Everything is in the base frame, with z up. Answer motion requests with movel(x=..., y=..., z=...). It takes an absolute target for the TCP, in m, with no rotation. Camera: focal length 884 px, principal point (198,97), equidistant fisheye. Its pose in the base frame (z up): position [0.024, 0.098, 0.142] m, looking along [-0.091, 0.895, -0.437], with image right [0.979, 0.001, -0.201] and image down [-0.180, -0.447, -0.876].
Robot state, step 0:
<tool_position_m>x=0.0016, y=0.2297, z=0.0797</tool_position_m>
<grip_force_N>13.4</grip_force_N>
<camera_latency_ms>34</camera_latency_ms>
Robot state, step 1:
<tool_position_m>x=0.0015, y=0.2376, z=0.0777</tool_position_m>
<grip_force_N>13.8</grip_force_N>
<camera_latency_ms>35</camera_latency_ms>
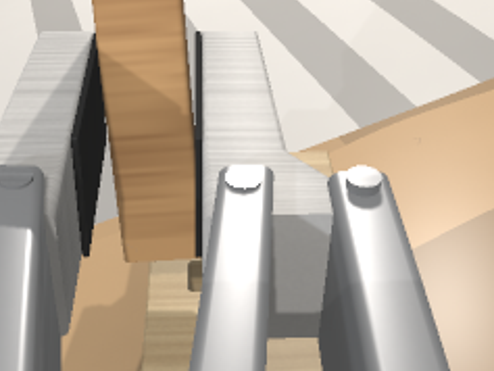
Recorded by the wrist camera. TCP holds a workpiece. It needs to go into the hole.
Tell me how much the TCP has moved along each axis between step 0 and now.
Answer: x=-0.0001, y=0.0079, z=-0.0020
